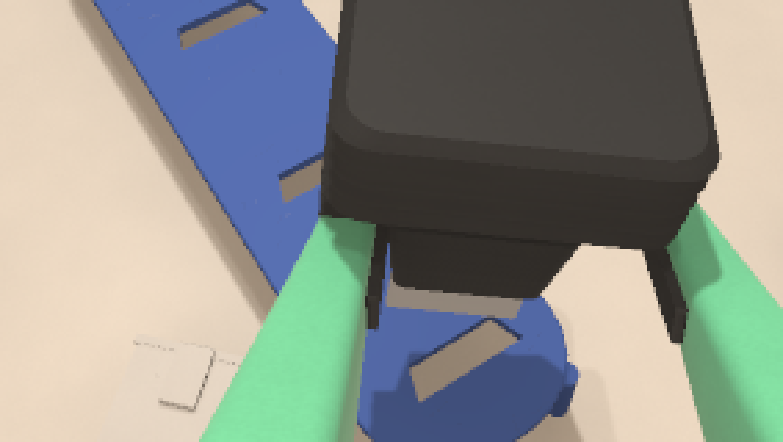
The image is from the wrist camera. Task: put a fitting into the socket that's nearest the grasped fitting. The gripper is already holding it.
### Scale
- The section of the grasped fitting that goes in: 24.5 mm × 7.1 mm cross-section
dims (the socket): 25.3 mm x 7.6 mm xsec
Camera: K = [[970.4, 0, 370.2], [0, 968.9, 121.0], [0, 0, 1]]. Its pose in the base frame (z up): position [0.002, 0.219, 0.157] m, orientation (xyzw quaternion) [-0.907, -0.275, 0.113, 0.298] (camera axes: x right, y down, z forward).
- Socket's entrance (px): (461, 354)
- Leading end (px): (450, 296)
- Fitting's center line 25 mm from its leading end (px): (470, 223)
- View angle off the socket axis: 24 deg
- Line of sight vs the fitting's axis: 31 deg
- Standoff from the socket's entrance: 16.3 mm
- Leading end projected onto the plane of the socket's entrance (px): (448, 333)
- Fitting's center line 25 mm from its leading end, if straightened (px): (454, 228)
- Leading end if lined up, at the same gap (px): (464, 318)
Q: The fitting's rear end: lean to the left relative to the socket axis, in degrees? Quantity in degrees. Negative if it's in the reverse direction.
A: -6
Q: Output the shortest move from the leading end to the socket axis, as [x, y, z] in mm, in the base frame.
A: [4.5, -2.3, 0.0]
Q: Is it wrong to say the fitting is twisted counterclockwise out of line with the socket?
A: Yes
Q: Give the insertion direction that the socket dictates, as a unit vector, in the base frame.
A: [0.00, 0.00, -1.00]
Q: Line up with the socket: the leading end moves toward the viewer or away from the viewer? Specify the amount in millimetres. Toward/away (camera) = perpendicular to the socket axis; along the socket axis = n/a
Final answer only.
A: Toward, 4.1 mm
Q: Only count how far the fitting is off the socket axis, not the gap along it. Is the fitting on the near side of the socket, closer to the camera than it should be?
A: No
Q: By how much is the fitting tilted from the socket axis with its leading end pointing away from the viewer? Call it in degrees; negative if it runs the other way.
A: -3
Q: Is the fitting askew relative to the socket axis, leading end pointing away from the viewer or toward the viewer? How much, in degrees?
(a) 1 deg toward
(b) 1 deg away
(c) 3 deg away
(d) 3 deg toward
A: d
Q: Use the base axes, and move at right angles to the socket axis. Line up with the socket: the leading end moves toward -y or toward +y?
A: -y
